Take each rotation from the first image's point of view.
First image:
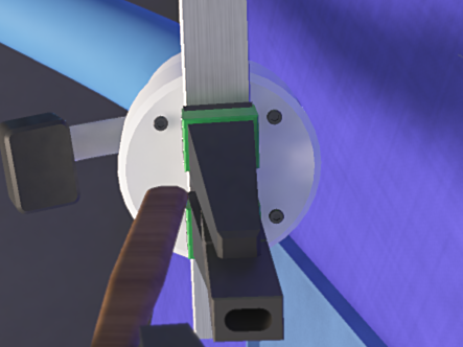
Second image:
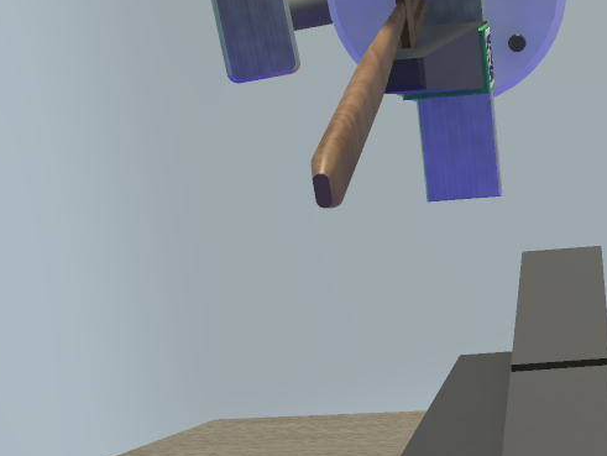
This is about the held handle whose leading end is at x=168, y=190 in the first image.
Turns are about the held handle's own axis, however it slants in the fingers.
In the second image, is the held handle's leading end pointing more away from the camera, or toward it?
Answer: Toward
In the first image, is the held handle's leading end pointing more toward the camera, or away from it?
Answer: Away
